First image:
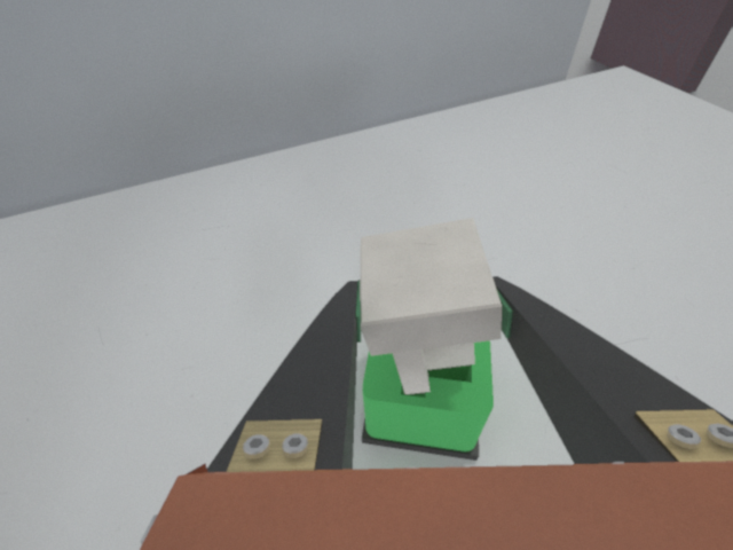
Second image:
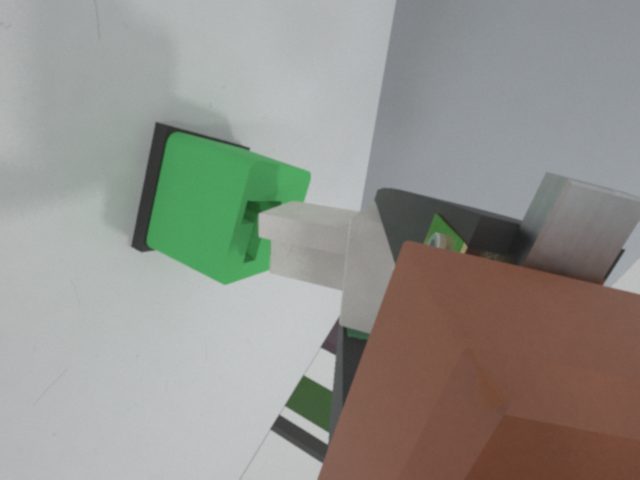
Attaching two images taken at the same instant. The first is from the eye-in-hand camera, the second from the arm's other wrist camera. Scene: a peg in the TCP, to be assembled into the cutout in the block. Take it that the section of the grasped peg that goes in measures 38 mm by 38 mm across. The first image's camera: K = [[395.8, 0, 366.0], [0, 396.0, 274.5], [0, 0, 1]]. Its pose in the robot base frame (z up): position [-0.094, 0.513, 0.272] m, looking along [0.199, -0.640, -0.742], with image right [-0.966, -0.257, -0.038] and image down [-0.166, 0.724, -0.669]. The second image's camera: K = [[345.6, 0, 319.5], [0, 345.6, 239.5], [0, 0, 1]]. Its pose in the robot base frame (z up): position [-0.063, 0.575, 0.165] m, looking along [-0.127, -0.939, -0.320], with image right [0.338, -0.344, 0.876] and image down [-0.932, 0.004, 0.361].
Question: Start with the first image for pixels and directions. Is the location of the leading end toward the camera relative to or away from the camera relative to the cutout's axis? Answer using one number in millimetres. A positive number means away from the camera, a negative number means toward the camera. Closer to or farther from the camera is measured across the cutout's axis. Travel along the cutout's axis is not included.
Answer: -3
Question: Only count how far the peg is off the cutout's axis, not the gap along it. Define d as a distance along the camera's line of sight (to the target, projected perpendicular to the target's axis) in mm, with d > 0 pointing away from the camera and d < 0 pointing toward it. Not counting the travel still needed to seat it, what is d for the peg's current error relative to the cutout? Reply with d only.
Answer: -3
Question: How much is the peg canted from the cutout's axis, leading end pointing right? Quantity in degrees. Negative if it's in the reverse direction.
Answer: 11
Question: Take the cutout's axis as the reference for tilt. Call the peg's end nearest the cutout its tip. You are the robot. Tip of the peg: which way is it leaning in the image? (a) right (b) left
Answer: a
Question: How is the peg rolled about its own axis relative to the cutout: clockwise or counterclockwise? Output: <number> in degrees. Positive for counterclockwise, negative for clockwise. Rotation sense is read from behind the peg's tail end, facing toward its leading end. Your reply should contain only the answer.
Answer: 10
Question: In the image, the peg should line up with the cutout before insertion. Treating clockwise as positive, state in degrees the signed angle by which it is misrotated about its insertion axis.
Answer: -10°
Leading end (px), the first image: [437, 359]
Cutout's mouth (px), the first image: [437, 367]
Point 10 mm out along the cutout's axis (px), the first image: [439, 359]
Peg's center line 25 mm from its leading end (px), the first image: [432, 332]
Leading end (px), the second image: [274, 238]
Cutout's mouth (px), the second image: [257, 232]
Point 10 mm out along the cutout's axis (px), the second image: [271, 238]
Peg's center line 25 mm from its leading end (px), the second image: [314, 246]
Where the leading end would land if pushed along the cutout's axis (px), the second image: [255, 230]
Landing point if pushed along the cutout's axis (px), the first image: [435, 371]
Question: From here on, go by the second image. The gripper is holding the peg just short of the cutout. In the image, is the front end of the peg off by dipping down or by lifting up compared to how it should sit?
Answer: down
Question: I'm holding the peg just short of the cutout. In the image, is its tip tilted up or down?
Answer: Down
